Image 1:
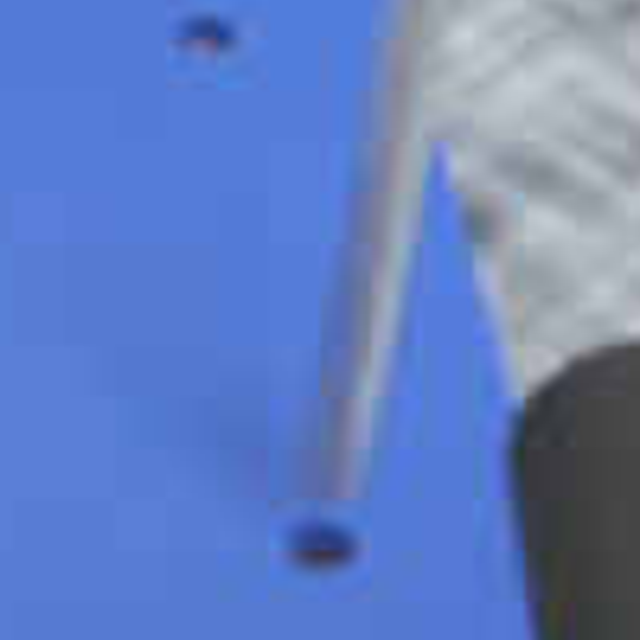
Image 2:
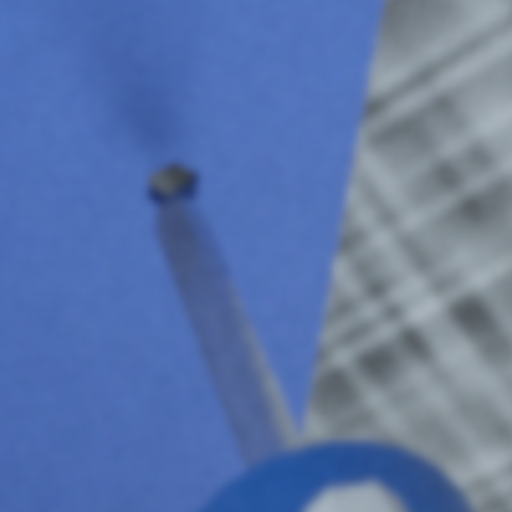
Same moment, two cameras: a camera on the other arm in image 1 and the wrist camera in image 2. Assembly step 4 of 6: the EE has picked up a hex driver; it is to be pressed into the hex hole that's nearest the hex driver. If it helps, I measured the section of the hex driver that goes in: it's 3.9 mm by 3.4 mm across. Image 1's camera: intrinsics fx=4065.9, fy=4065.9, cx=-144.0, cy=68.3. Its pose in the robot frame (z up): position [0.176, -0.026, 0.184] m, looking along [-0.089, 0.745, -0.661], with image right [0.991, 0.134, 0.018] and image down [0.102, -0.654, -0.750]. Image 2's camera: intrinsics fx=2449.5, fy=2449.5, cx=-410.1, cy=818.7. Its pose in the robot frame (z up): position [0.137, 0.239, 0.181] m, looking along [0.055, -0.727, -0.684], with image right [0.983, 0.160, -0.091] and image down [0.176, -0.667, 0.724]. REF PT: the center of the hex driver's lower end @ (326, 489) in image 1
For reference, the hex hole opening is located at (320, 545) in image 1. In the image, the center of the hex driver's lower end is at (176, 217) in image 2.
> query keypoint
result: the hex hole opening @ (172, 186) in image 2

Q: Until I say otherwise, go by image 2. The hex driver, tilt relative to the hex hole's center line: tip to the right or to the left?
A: left

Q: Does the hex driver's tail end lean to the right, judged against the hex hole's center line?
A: yes

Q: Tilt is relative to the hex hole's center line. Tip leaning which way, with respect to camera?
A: Away from the camera.

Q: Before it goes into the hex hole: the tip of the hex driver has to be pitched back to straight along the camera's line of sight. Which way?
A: Toward the lens

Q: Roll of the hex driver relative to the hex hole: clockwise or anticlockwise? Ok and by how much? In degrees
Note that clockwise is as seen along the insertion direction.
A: Hard to tell from this view: somewhere between 20 degrees clockwise and 8 degrees anticlockwise. I'd look again from closer, or from another side.
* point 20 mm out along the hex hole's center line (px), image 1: (354, 304)
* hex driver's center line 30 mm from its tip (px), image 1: (410, 55)
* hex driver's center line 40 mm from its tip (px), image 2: (281, 471)
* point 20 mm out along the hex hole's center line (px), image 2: (191, 332)
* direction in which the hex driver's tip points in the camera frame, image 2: [0.02, -0.62, 0.79]
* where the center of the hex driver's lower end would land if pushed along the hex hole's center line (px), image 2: (172, 184)
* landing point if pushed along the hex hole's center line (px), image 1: (319, 543)
